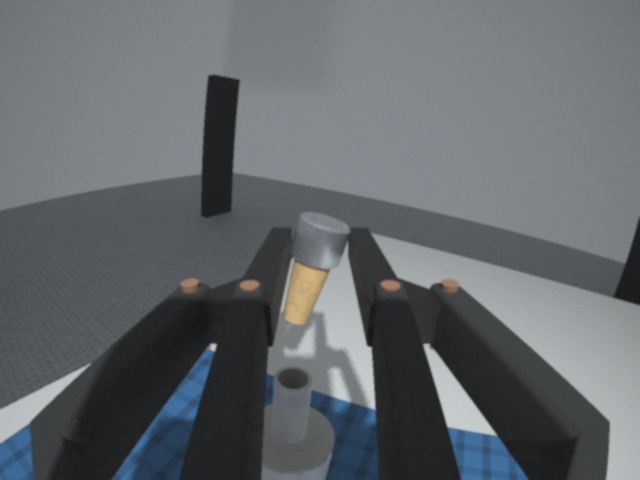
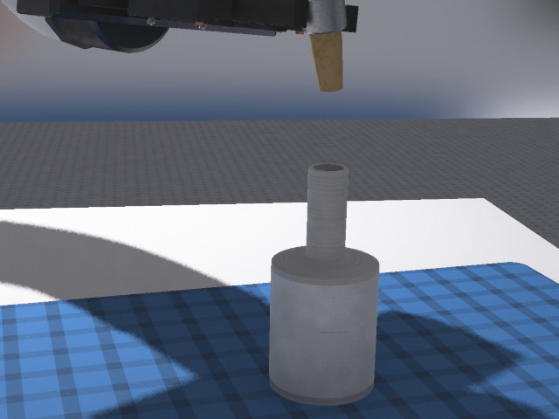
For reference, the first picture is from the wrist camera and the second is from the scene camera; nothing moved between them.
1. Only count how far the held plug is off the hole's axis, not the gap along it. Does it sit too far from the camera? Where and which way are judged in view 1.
No.
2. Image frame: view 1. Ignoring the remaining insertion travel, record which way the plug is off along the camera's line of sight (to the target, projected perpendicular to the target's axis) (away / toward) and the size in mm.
Toward, 1.2 mm
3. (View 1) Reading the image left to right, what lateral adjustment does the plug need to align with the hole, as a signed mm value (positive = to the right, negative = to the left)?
+1.2 mm
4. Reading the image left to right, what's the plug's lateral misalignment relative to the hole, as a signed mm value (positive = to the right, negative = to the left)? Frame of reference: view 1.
-1.2 mm
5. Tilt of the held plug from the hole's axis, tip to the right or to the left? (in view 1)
left
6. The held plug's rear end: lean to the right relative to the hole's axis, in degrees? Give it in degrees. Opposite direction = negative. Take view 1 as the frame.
11
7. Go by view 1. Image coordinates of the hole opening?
[293, 378]
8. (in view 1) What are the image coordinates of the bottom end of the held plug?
[295, 317]
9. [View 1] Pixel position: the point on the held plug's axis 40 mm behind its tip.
[322, 231]
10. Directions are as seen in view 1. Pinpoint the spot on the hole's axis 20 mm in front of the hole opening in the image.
[295, 347]
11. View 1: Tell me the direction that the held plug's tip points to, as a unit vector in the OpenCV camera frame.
[-0.29, 0.91, 0.29]
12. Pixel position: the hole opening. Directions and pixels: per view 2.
[328, 167]
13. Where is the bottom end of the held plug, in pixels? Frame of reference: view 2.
[331, 88]
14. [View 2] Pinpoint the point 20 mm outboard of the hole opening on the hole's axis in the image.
[329, 126]
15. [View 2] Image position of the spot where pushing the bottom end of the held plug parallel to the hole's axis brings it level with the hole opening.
[328, 166]
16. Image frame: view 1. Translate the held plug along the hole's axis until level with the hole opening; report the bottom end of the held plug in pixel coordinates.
[290, 379]
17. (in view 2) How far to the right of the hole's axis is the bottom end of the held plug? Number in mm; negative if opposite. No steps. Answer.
0.1
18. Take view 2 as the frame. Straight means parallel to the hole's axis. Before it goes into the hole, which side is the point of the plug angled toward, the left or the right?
It's angled toward the right.
